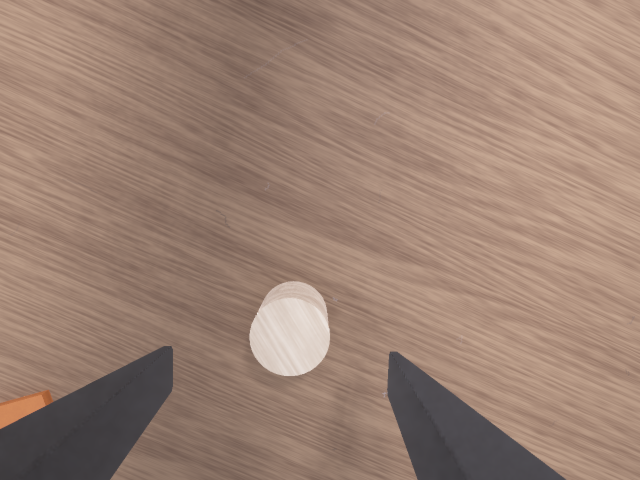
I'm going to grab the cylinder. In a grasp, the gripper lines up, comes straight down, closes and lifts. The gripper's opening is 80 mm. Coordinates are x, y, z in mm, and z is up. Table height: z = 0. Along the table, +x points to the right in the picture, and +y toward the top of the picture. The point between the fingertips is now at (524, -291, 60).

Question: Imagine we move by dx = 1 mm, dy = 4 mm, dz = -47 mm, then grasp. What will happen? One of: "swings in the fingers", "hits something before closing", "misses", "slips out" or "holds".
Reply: holds

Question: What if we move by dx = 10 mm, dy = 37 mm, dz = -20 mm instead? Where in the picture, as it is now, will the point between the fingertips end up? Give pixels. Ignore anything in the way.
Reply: (308, 264)

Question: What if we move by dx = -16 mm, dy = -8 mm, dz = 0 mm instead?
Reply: (239, 389)
